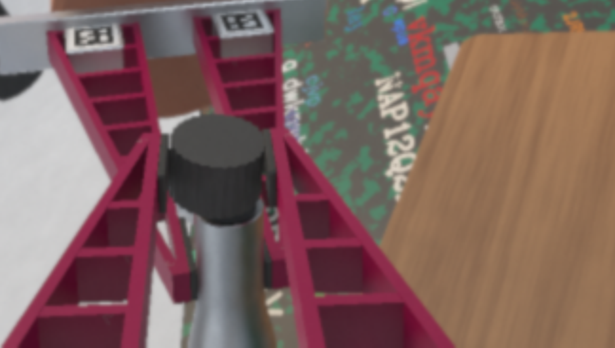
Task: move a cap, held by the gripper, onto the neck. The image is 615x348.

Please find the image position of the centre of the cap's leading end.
(214, 188)
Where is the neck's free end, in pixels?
(228, 204)
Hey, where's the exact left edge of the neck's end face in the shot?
(193, 205)
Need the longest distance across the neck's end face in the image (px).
70 px
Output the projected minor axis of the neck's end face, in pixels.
44 px
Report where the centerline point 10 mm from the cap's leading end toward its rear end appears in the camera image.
(217, 145)
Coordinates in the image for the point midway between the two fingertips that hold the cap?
(216, 147)
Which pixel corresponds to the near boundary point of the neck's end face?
(229, 227)
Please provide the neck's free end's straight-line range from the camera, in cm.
19.3 cm
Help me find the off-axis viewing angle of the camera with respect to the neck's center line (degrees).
54°
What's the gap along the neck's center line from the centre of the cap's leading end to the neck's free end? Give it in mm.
3.4 mm
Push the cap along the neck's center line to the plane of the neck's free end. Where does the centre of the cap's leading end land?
(214, 202)
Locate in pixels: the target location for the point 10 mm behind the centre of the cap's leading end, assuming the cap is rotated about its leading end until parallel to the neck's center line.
(212, 145)
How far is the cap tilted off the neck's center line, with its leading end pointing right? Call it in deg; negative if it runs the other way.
-5
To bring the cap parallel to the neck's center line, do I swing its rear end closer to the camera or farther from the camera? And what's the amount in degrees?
farther, 1°
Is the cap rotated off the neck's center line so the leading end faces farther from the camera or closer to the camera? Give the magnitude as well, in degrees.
farther, 1°
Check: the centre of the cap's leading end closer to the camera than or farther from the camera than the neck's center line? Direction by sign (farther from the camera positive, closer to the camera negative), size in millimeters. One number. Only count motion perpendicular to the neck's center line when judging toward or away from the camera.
0.8
